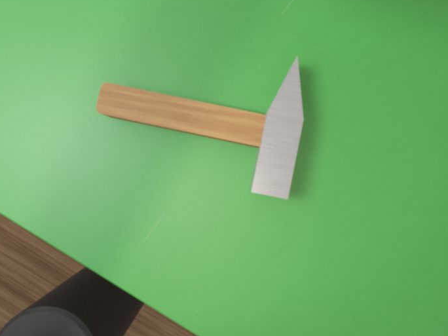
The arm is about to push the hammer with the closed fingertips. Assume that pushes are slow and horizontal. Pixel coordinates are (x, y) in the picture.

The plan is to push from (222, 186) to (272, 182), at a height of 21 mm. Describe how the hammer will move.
It slides, and turns counterclockwise by about 20° (seen from above).
